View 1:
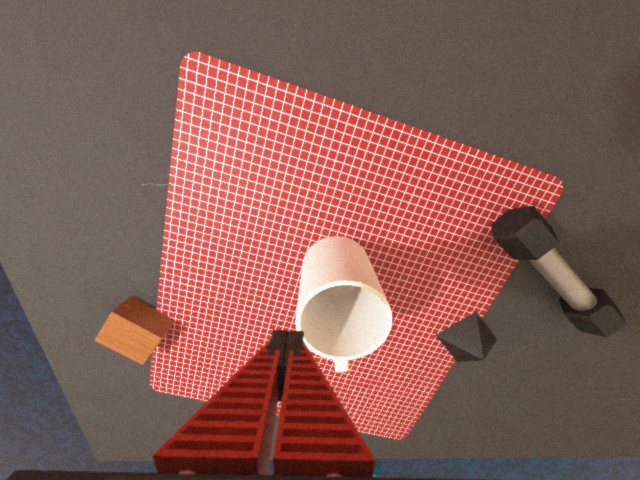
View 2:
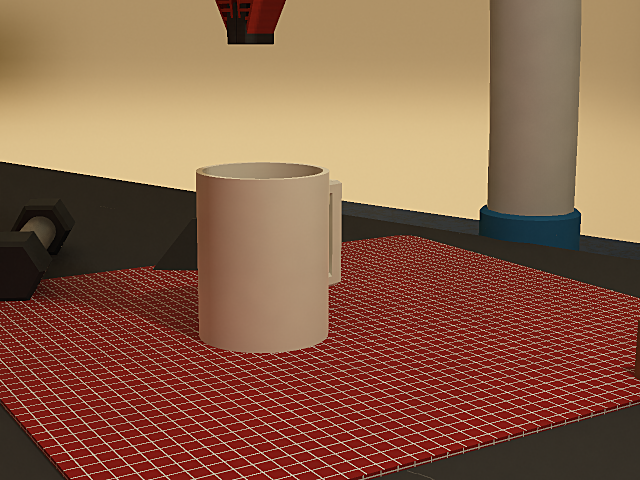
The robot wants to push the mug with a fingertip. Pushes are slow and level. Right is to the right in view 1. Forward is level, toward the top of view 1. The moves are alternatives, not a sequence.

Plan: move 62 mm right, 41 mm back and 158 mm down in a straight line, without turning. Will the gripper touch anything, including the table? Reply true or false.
true

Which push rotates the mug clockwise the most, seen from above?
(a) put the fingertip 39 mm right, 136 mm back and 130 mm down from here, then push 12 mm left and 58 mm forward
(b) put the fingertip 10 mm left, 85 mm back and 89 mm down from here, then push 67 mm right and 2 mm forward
(a)

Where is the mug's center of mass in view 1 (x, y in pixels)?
(338, 292)

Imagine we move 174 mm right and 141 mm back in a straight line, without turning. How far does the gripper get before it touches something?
All the way
